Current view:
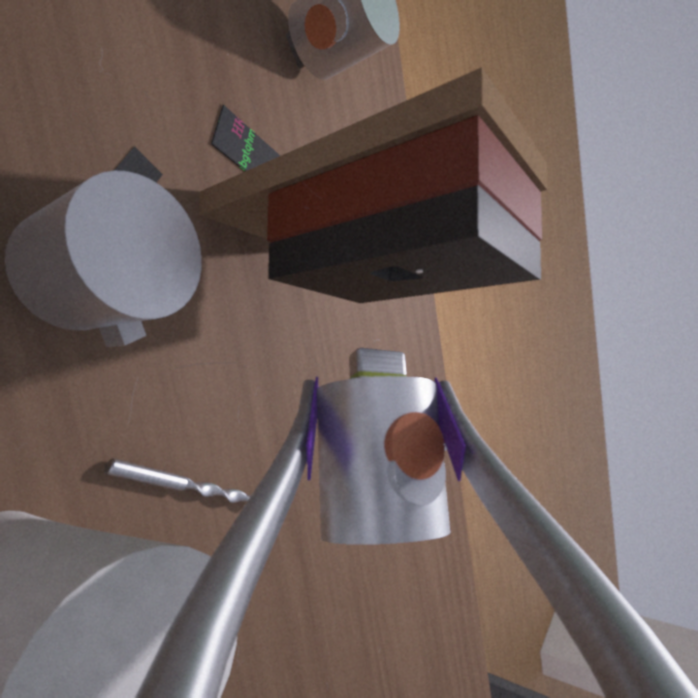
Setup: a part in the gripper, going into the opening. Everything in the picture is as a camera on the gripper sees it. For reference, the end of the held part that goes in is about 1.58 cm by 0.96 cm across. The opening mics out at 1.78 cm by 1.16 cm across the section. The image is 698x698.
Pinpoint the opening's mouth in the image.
(395, 274)
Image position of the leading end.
(373, 353)
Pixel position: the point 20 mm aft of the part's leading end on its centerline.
(378, 424)
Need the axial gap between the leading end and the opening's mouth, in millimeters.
25.6
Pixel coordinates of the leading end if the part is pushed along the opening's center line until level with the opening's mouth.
(374, 266)
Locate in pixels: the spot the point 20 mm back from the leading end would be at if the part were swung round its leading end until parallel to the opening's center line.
(373, 424)
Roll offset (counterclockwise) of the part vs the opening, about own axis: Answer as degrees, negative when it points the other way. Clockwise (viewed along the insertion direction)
22
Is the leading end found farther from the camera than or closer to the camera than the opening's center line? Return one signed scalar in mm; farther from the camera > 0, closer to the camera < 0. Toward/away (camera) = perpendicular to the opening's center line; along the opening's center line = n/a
-10.0
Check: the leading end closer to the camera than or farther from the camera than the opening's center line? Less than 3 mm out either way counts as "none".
closer
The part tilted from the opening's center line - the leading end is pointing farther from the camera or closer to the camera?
farther
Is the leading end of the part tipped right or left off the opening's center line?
left
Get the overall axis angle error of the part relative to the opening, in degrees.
11
